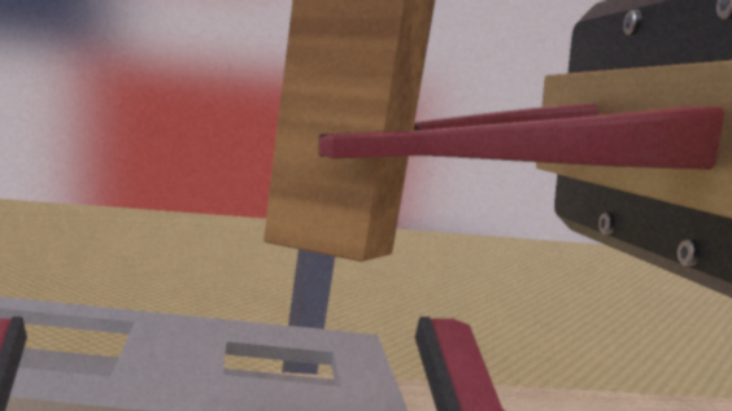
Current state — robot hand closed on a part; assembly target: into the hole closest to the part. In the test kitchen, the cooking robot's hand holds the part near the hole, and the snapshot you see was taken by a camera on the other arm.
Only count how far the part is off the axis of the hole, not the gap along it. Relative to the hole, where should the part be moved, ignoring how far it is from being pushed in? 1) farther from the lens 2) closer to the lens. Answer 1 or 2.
2
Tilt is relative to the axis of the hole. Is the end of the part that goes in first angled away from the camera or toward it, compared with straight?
toward
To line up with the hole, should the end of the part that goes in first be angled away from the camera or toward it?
away
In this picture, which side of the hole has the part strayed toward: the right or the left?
It has strayed toward the right.
